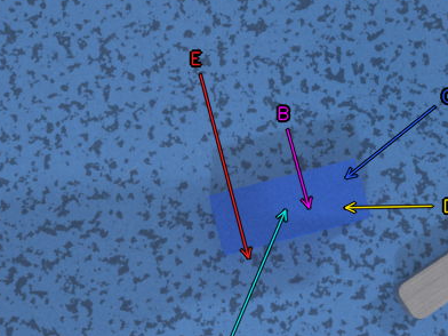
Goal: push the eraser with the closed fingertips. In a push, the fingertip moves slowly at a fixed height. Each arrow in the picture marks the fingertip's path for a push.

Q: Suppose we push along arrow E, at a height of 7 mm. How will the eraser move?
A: It slides, and turns counterclockwise by about 45° (seen from above).
